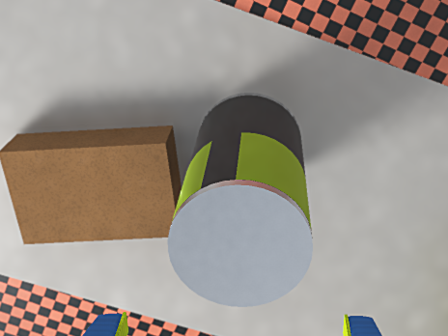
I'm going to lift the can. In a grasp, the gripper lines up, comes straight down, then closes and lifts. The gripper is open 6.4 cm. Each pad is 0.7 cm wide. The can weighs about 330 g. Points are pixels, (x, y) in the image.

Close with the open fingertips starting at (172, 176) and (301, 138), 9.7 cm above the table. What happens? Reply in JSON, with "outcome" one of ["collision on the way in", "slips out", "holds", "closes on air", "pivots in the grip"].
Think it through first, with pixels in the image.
Way in: clear.
The fingers overlap it by 2.5 cm from their tips.
They meet a corner or a slope.
That's too steep for friction to hold.
Answer: {"outcome": "slips out"}
